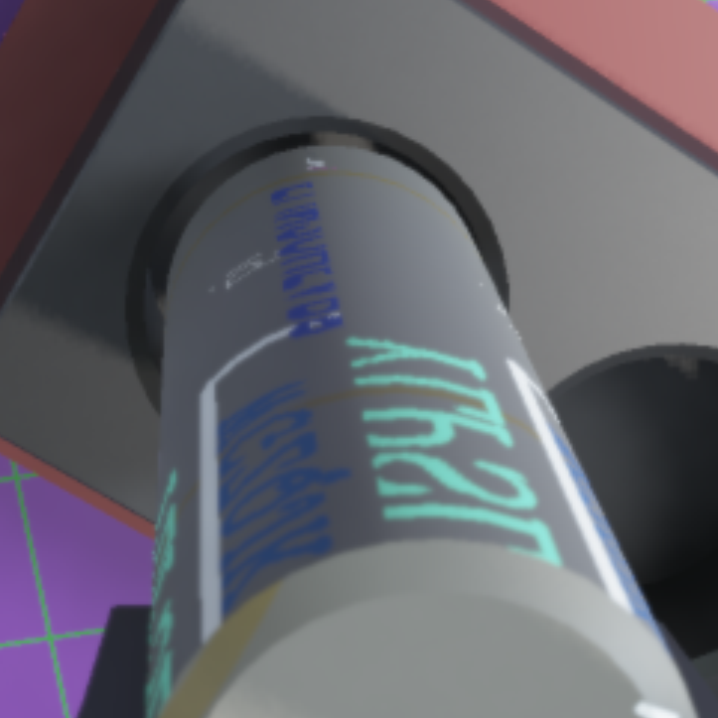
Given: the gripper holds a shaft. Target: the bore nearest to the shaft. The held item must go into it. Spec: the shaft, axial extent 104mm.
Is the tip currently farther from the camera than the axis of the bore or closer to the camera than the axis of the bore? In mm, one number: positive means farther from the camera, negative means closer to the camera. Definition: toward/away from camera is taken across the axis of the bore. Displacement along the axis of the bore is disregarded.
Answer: -3

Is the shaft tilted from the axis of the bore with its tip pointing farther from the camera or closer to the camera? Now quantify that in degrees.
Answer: 0.0 deg

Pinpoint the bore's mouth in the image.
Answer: (317, 312)

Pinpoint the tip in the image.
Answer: (324, 301)

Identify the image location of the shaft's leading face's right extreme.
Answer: (458, 274)

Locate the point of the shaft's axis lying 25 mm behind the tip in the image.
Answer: (339, 378)

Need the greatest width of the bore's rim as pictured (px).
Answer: 348

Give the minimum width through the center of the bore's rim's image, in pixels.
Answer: 338

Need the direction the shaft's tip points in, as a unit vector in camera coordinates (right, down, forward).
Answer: [-0.03, -0.44, 0.90]

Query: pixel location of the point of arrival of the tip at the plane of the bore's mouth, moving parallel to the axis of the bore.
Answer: (320, 284)

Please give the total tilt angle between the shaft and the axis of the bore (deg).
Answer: 0.0
